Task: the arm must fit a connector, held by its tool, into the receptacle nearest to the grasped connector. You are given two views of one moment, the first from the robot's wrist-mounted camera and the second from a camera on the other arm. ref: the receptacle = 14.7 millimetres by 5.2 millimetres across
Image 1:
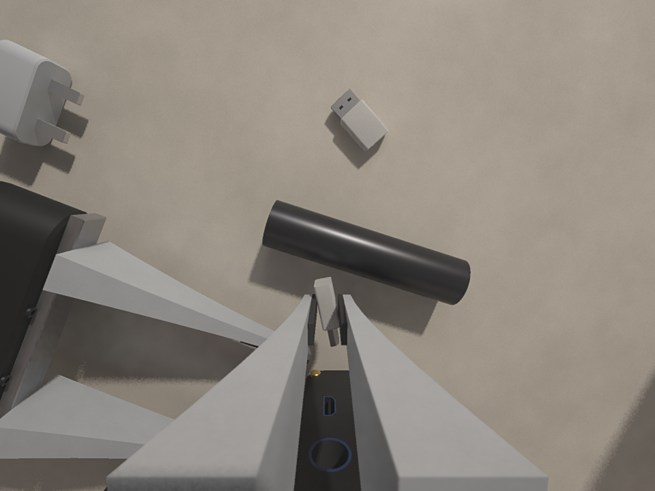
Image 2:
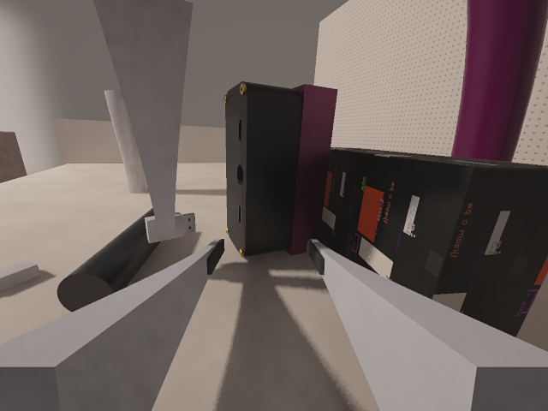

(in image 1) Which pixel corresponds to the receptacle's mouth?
(329, 405)

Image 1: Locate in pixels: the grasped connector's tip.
(334, 340)

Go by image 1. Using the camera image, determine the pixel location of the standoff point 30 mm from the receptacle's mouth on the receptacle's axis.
(329, 350)

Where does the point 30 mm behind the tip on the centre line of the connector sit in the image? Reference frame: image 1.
(323, 284)

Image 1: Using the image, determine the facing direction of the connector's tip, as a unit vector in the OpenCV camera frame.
[0.20, 0.97, 0.12]

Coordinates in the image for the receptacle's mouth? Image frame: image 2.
(239, 214)

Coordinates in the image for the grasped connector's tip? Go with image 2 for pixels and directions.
(194, 221)

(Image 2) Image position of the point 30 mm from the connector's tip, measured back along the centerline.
(149, 230)

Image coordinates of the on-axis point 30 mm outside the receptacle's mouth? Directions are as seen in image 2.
(200, 218)

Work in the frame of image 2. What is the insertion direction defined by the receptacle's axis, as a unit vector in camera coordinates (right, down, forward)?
[0.91, -0.09, 0.40]

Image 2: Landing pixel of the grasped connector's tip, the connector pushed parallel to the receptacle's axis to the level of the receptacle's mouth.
(238, 216)

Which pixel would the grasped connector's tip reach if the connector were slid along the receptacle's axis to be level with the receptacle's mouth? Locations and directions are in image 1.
(334, 402)

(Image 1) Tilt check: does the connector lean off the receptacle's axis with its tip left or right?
right

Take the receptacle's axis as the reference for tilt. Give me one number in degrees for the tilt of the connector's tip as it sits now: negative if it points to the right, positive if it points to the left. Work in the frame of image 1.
-11°

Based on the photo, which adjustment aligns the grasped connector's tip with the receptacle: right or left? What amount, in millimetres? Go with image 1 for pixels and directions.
left, 2.7 mm

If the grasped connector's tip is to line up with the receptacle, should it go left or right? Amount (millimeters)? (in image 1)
left, 2.7 mm

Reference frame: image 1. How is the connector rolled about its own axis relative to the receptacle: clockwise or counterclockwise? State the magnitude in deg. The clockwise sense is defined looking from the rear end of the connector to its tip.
0 deg

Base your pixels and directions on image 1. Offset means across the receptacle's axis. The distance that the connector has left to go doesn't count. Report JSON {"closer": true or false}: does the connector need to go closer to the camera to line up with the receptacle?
{"closer": true}

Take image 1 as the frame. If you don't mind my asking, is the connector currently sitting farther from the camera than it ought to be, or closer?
farther
